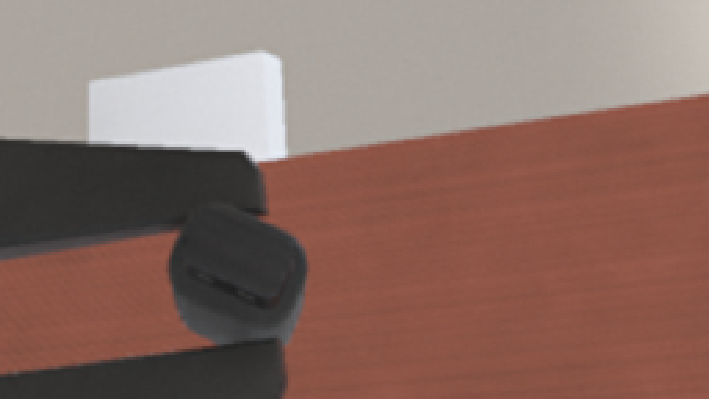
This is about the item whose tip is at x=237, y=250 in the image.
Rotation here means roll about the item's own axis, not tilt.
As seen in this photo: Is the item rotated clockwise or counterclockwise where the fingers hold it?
Clockwise

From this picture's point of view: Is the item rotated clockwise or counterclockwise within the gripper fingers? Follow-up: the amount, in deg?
Clockwise, 30 deg

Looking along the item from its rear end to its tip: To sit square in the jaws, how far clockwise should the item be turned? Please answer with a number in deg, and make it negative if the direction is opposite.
30
